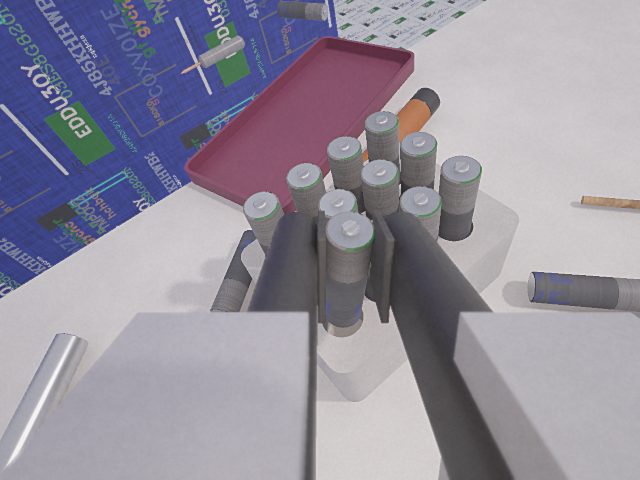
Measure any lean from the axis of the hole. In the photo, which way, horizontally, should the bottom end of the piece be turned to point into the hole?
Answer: Right

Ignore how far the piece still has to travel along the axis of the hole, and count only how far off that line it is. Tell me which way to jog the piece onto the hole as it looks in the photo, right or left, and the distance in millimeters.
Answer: Left, 1 millimeter
